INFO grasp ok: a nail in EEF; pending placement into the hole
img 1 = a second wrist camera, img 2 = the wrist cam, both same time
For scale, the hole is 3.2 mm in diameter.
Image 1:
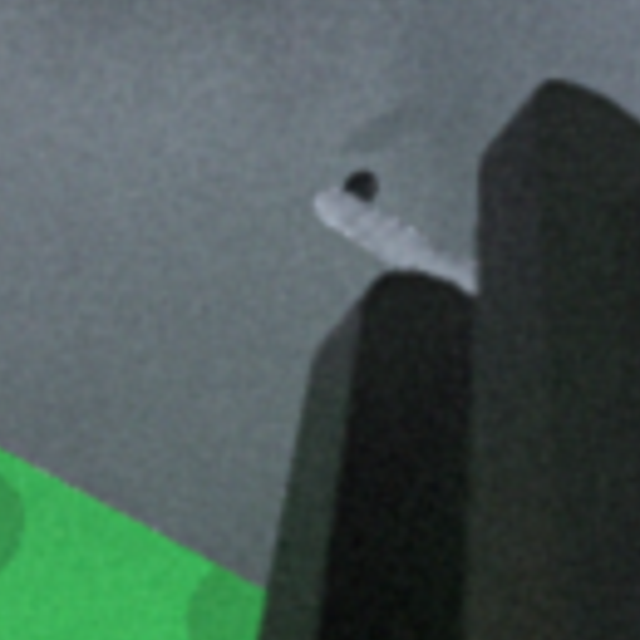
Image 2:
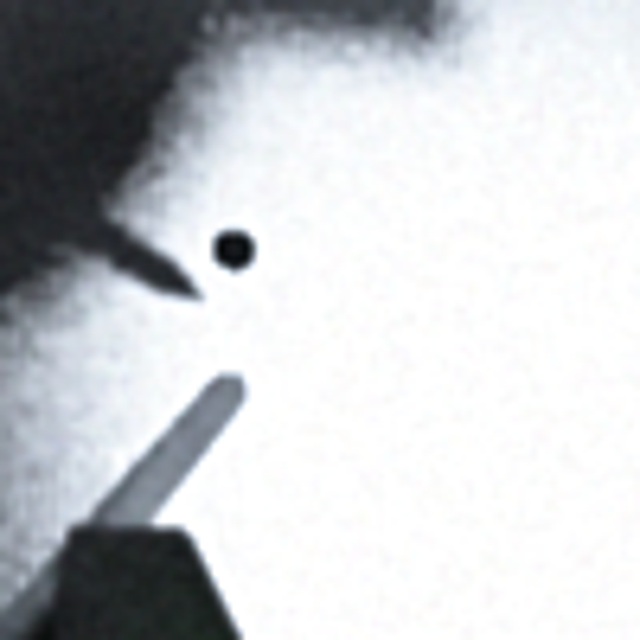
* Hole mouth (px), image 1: (361, 187)
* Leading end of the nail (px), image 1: (316, 196)
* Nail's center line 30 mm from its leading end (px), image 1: (460, 278)
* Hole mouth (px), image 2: (234, 250)
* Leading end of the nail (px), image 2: (244, 373)
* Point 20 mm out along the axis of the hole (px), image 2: (265, 336)
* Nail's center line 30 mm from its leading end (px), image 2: (89, 555)
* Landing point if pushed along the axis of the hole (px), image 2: (234, 342)
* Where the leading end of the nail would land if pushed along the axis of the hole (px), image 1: (303, 156)
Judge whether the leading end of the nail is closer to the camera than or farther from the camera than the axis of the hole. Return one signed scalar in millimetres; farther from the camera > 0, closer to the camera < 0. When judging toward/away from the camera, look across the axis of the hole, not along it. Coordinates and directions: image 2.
6
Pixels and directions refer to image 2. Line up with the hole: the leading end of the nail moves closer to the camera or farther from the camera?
Closer
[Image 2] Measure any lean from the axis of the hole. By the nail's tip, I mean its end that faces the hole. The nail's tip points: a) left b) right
b
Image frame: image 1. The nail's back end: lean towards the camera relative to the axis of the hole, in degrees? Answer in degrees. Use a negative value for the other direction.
14
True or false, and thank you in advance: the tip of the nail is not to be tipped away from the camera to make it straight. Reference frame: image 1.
True
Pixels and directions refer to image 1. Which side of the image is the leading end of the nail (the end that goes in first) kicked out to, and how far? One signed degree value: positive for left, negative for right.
15°
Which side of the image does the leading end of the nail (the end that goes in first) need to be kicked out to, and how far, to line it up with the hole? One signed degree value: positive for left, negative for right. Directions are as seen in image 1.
-15°
